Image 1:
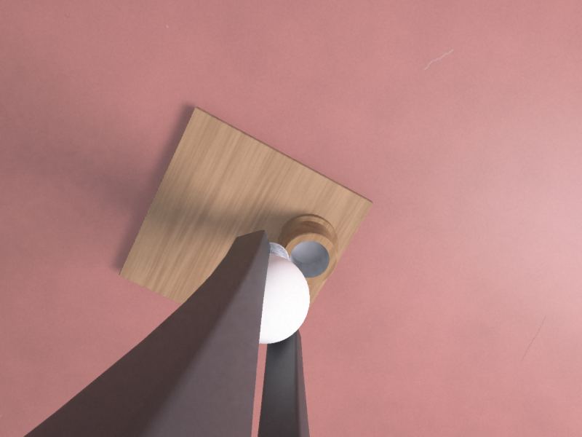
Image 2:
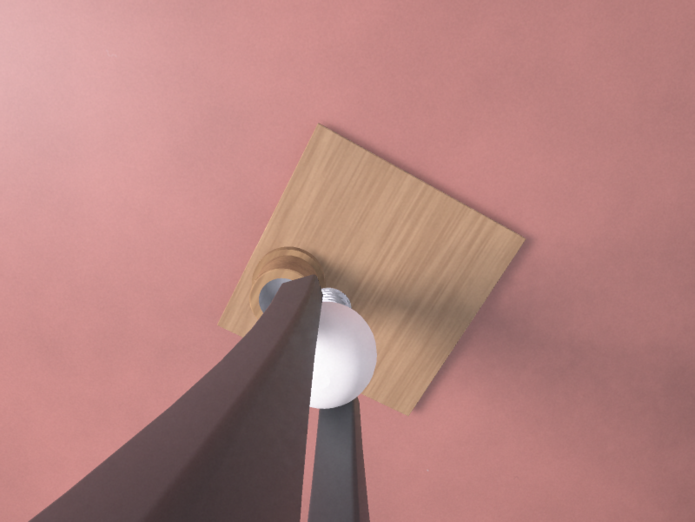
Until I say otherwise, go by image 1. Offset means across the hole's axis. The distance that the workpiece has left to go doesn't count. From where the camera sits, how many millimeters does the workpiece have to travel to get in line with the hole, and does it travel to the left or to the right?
14.4 mm, to the right

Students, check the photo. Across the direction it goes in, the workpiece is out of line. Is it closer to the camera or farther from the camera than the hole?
Closer

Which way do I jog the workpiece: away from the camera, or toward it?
away
